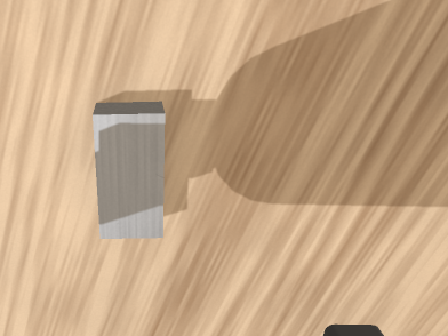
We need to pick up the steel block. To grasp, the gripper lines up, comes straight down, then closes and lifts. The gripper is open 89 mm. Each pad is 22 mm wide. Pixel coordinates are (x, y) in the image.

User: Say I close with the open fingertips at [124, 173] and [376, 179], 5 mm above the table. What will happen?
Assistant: A finger hits the steel block on the way in.
